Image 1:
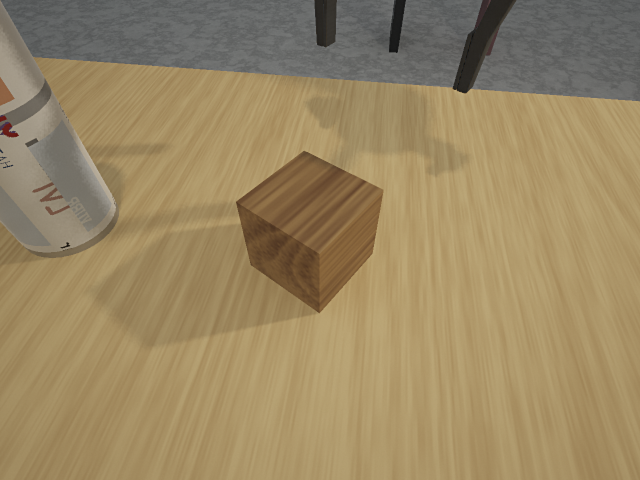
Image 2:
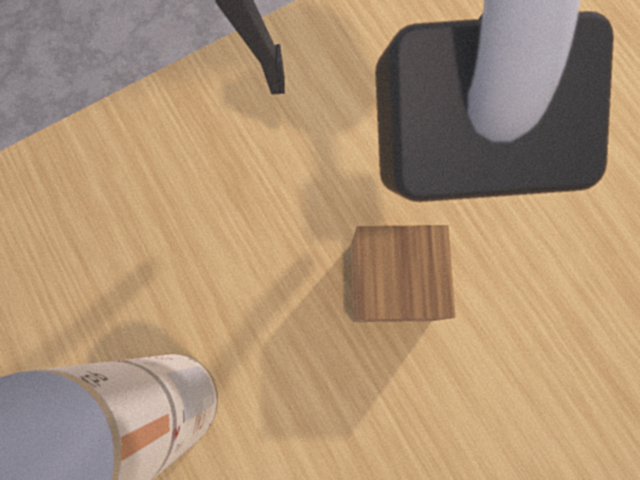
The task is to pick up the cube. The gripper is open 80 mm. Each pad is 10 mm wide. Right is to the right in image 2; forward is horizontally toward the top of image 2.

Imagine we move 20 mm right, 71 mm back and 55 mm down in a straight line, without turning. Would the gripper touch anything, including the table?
No.
